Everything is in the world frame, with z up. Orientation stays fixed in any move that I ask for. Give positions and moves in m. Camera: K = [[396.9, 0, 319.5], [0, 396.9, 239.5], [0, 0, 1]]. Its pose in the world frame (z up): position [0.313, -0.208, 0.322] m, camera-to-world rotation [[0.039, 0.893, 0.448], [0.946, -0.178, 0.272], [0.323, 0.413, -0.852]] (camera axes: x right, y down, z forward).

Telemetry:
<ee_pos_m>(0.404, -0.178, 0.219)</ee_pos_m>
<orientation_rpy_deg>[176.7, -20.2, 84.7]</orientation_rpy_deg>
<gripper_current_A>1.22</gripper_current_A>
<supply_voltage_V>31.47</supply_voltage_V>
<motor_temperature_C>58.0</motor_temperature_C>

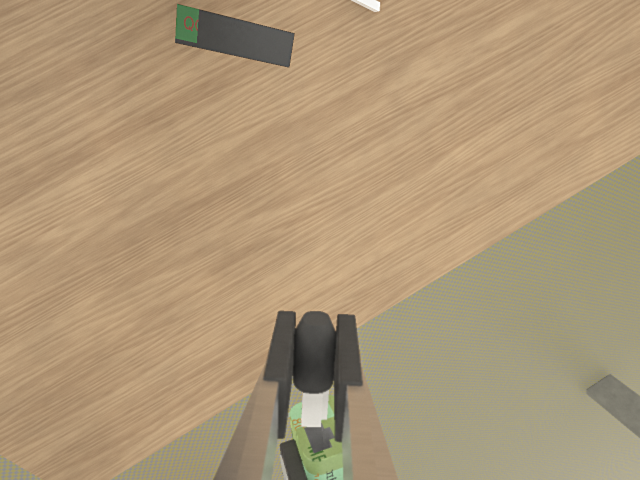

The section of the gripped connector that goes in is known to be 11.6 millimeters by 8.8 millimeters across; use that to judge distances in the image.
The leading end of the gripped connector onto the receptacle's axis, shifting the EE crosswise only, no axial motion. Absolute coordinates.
(0.404, -0.176, 0.219)
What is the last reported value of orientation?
[176.7, -20.2, 84.7]
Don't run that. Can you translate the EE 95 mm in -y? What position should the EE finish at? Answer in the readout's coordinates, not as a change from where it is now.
(0.404, -0.273, 0.219)
